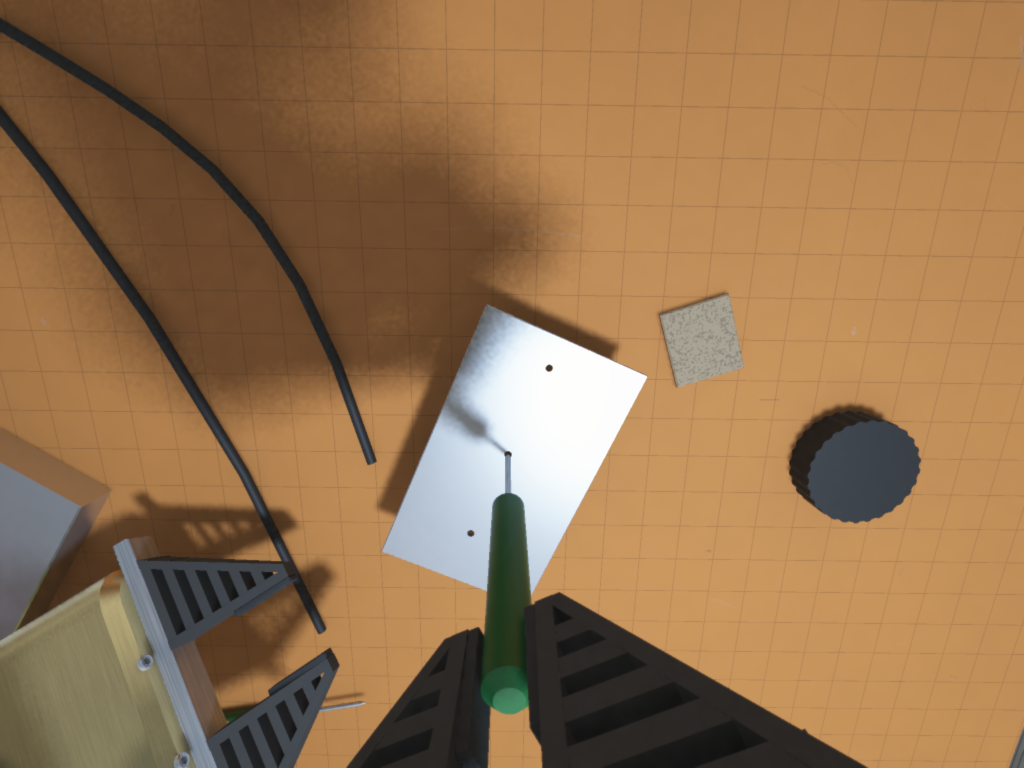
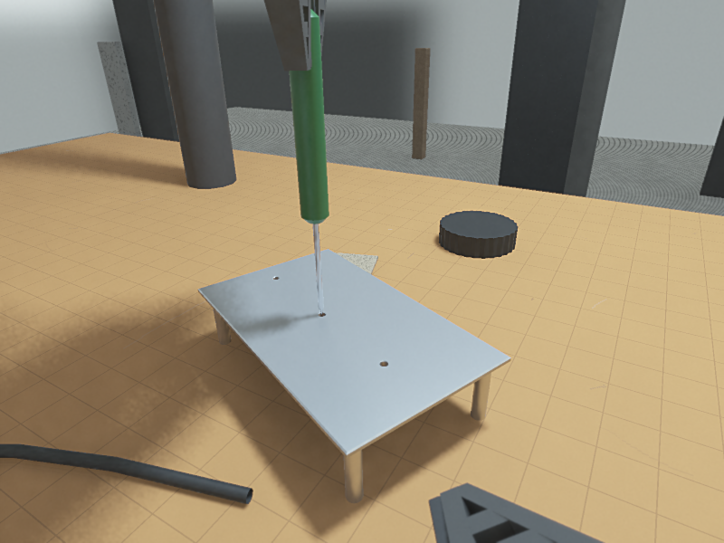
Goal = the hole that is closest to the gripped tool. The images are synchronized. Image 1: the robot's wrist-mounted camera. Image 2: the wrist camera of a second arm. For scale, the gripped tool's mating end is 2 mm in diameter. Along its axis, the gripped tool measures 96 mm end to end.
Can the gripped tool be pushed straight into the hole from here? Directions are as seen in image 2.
Yes. It's lined up and straight, so push it straight in.
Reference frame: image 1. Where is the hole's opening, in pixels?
(508, 454)
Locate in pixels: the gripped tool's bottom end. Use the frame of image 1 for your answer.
(507, 454)
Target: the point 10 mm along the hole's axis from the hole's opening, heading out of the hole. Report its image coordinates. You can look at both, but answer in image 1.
(508, 466)
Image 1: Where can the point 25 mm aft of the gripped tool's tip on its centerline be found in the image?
(508, 486)
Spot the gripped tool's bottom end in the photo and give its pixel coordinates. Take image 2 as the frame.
(321, 314)
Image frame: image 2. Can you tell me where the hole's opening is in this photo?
(321, 314)
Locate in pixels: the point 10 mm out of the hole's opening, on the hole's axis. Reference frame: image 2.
(320, 290)
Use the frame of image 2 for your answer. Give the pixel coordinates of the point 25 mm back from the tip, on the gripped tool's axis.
(317, 250)
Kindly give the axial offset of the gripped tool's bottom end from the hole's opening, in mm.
0.2
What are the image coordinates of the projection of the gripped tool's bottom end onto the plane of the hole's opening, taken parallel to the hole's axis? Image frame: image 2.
(321, 314)
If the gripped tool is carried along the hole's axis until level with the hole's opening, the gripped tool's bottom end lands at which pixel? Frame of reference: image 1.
(507, 454)
